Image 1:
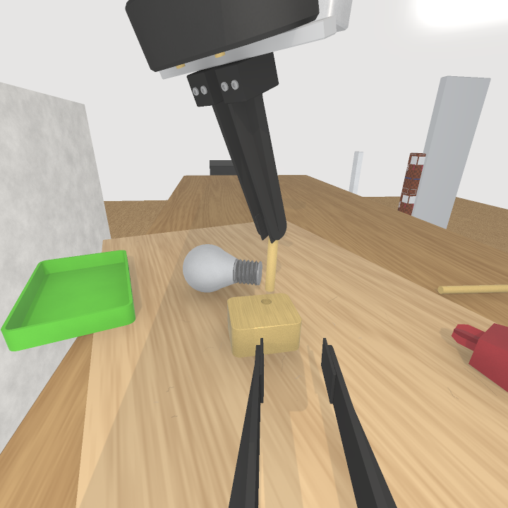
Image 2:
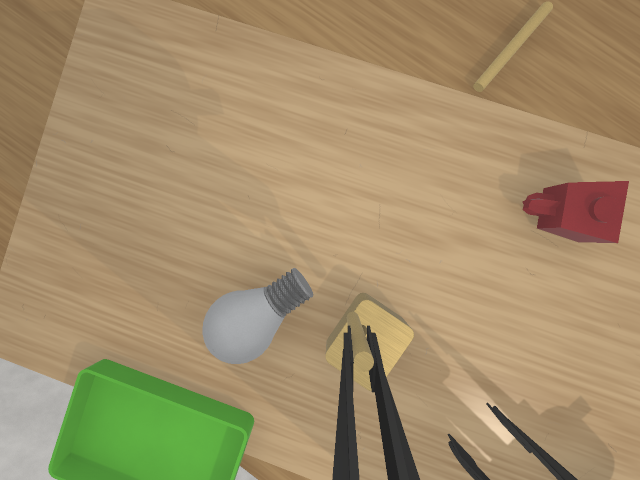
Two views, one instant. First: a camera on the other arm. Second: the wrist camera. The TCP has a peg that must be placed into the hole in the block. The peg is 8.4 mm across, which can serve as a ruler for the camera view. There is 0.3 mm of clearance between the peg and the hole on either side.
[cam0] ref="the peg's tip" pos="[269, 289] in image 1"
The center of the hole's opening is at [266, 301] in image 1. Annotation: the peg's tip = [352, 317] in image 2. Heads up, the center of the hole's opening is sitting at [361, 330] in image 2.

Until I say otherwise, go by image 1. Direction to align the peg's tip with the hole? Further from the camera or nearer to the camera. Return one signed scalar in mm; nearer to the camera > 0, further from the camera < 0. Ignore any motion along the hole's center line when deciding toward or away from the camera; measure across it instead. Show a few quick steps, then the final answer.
Image 1: tip at [269, 289], hole at [266, 301]
Image 2: tip at [352, 317], hole at [361, 330]
Let g be the gap along the axis, d the offset away from image 1's camera, and s the offset to the right in image 1
s ≈ 2.4 mm
In image 1 it looks 10.6 mm out along the axis: 0.84 g + 0.54 d = 10.6
In image 2 it looks -9.7 mm out along the axis: 0.33 g - 0.85 d - 0.41 s = -9.7
Solving: g = 4.8 mm, d = 12.1 mm
=> 12.1
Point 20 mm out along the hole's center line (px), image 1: [267, 280]
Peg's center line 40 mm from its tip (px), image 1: [272, 246]
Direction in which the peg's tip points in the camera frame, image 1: [-0.04, 0.93, 0.35]
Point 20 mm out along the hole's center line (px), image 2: [364, 341]
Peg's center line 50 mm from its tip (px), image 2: [358, 341]
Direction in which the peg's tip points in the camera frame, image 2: [0.06, 0.04, 1.00]
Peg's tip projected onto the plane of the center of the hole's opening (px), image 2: [352, 315]
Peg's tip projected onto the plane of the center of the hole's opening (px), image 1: [269, 294]
